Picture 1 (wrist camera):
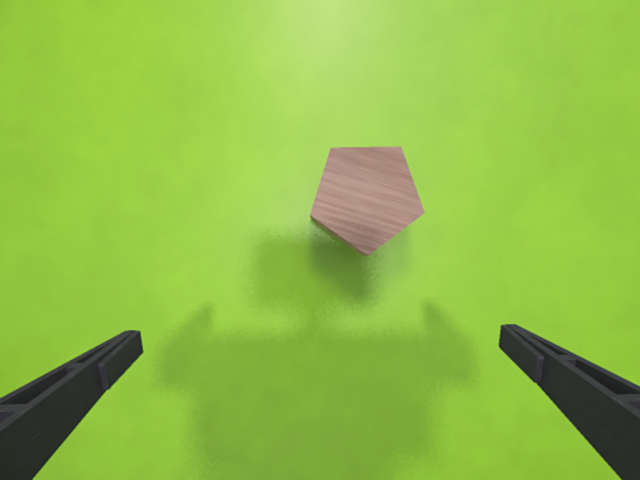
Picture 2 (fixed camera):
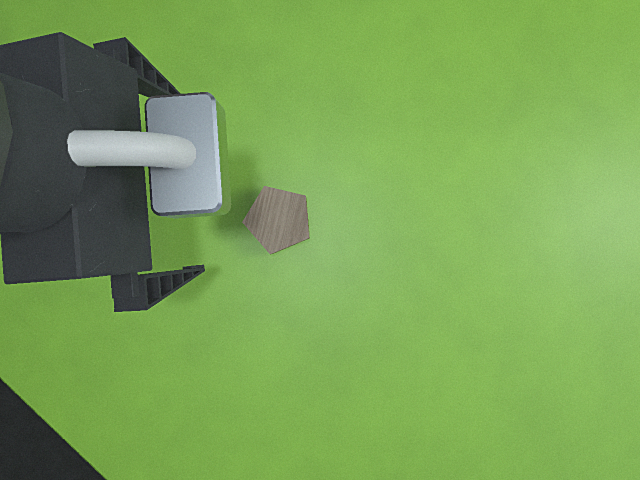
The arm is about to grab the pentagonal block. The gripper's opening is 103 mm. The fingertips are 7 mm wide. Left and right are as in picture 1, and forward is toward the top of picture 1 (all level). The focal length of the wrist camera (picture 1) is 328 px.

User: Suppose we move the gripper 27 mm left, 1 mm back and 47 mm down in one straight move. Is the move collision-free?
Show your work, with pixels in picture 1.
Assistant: Path of the gripper's tip: (320, 338) to (258, 312)
Height above the table: 81 mm to 35 mm
Nothing is in the way.
Answer: Yes
